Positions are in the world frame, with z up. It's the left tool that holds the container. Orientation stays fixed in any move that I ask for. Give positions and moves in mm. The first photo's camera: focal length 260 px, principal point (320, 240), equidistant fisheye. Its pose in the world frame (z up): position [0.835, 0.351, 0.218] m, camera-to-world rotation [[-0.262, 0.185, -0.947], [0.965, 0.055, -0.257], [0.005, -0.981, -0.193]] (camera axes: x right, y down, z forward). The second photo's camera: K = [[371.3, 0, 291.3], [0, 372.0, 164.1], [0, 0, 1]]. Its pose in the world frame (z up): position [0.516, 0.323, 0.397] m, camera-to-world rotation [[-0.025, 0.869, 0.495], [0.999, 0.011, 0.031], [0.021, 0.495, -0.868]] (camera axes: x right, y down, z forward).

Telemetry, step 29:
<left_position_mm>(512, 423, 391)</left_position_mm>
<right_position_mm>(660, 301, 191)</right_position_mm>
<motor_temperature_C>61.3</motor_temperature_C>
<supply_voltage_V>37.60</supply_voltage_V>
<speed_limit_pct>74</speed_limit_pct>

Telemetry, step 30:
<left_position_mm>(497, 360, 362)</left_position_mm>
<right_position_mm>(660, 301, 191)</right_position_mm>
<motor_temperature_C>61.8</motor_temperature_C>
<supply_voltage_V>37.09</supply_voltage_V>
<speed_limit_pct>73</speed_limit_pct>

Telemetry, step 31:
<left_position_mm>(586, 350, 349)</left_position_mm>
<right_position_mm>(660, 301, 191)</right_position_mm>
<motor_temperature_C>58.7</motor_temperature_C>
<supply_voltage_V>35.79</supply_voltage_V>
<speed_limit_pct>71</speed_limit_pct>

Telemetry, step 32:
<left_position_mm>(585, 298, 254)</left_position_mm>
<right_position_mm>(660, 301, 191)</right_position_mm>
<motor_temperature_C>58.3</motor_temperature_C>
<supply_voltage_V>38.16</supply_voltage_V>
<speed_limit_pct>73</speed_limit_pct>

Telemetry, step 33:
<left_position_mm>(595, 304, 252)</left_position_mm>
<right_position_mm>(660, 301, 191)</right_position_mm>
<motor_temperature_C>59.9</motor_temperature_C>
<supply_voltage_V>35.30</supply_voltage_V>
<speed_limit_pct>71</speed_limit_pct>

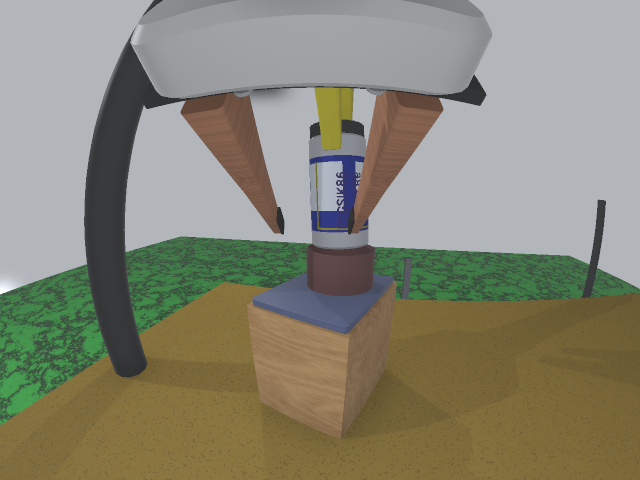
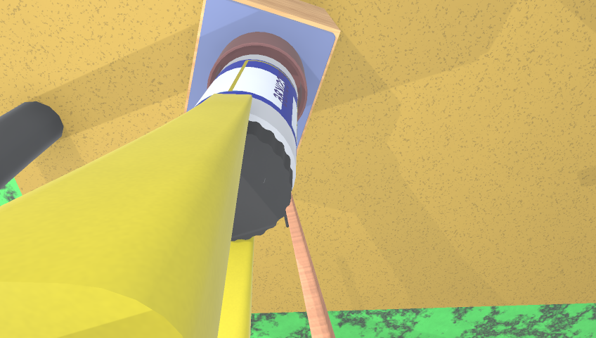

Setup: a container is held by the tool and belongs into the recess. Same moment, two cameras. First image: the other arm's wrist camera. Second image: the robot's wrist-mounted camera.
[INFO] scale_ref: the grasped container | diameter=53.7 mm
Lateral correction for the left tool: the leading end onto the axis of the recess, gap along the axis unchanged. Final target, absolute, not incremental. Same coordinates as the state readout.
(595, 305, 252)
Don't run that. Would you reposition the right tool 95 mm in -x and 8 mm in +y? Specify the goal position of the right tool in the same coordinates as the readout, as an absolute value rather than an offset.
(565, 309, 191)
